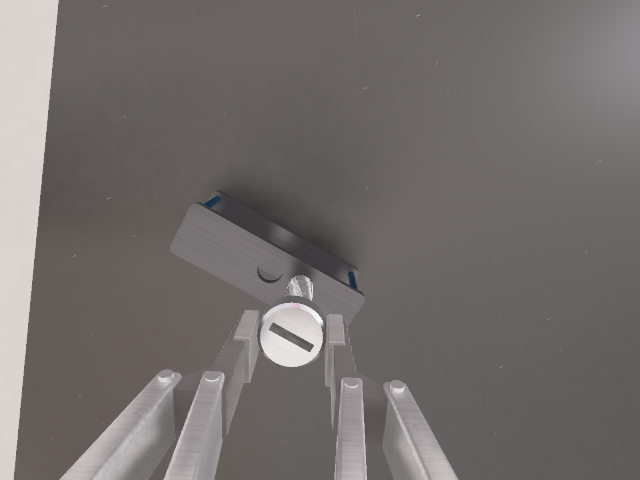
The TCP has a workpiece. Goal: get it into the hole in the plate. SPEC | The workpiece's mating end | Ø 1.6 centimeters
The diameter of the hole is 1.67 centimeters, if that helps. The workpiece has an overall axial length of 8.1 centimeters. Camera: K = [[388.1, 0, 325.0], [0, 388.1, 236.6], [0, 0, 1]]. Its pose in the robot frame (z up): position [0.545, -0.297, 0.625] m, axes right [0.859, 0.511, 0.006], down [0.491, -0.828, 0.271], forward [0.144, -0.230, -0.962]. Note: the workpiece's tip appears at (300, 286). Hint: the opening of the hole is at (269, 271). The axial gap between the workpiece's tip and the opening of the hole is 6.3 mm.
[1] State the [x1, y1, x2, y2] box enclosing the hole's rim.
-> [257, 259, 282, 283]
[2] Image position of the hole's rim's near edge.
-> (272, 259)
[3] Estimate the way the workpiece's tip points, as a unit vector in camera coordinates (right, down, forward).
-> [-0.01, -0.15, 0.99]
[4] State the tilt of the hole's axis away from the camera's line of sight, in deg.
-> 22
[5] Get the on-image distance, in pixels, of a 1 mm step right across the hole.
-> 1.5
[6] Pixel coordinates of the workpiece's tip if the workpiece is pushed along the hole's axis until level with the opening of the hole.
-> (301, 282)
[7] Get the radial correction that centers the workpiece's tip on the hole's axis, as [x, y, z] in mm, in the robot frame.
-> [-21.5, -3.2, 0.0]
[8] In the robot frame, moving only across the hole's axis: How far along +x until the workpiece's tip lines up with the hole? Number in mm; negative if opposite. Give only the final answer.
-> -22
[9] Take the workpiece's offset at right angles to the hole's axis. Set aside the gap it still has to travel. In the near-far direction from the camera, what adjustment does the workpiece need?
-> Move it nearer the camera.
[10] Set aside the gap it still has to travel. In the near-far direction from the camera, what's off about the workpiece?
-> It's too far from the camera.
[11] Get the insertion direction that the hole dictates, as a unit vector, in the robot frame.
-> [0.00, 0.00, -1.00]
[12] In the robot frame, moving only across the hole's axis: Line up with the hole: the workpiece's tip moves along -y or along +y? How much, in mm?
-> 3 mm -y
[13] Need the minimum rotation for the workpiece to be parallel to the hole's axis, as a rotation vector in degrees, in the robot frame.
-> [7, 3, 0]
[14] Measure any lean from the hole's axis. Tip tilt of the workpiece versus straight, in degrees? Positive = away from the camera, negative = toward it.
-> +7°
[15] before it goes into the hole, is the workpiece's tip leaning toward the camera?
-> no
